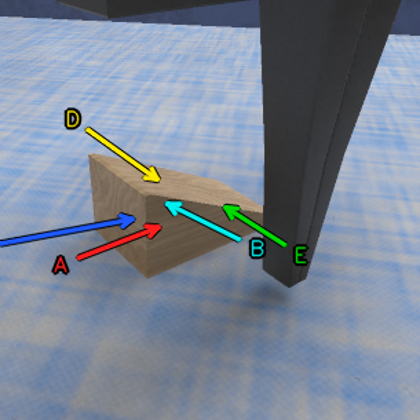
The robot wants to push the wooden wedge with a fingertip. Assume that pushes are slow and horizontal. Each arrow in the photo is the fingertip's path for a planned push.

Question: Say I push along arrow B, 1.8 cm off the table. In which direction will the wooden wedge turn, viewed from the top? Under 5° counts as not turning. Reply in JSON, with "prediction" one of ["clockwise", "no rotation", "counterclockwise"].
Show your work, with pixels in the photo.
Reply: The push goes from (239, 239) to (167, 203).
In the photo, it goes mostly left.
The center of mass is at (169, 208). Projected to the push's height, it's at (169, 190).
The push's line passes below the center of mass.
Pushing left, below the center of mass, turns it clockwise.
Answer: {"prediction": "clockwise"}
